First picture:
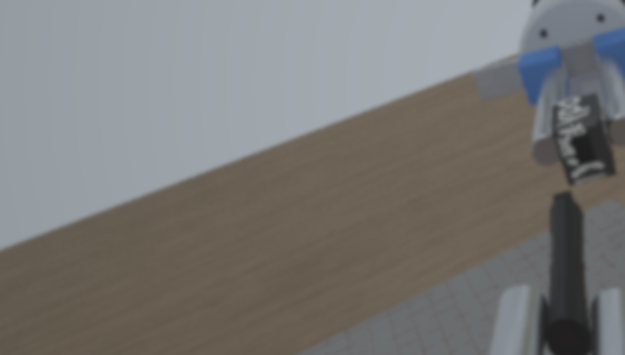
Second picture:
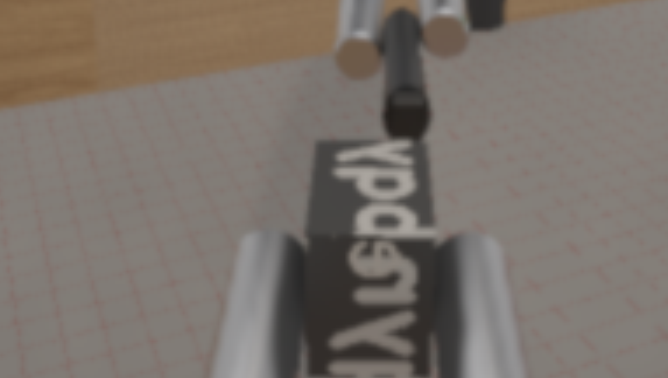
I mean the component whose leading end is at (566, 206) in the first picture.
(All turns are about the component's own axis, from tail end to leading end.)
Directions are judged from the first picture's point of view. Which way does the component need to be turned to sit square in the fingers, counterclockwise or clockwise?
Clockwise
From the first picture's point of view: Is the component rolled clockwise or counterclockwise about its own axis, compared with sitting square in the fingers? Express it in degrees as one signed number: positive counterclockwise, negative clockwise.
+18
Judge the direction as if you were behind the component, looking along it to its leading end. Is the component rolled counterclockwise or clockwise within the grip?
Counterclockwise
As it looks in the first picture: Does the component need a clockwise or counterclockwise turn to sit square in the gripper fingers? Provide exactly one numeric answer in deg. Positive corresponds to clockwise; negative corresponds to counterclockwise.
+18
